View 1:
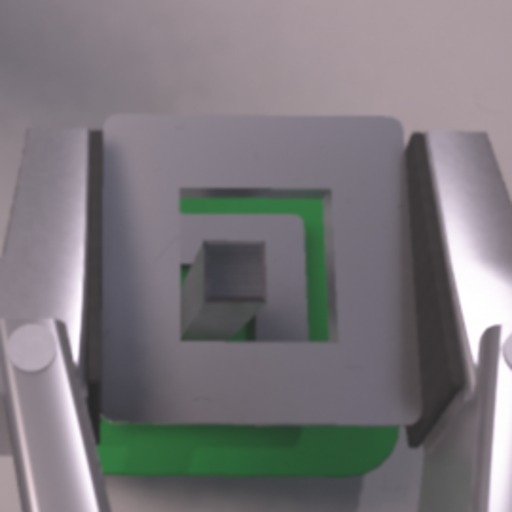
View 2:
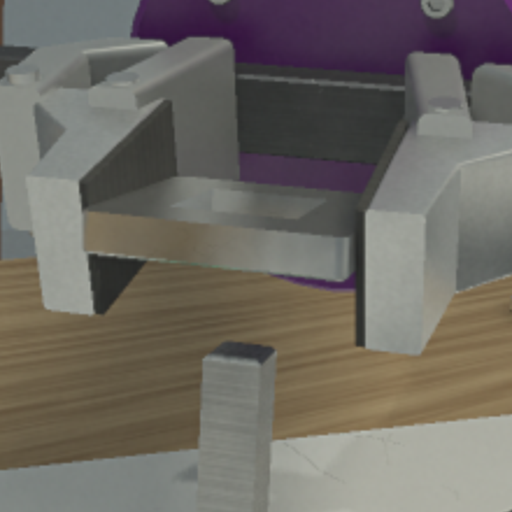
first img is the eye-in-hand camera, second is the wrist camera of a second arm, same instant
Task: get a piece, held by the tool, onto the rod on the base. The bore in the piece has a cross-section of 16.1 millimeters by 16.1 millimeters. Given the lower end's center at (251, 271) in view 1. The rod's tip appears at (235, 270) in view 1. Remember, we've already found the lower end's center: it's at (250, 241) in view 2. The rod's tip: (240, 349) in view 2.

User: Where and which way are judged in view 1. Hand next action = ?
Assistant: It's lined up and straight, so slide it straight on.
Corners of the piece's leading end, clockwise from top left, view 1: (103, 126), (391, 129), (410, 426), (100, 423)
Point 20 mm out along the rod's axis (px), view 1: (256, 240)
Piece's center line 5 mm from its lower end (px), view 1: (257, 263)
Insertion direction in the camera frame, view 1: [0.00, 0.28, 0.96]
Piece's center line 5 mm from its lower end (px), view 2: (252, 203)
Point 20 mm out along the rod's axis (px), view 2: (248, 195)
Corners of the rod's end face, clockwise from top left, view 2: (209, 353), (225, 340), (271, 346), (257, 359)
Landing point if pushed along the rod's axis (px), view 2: (245, 344)
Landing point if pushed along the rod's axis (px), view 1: (237, 289)
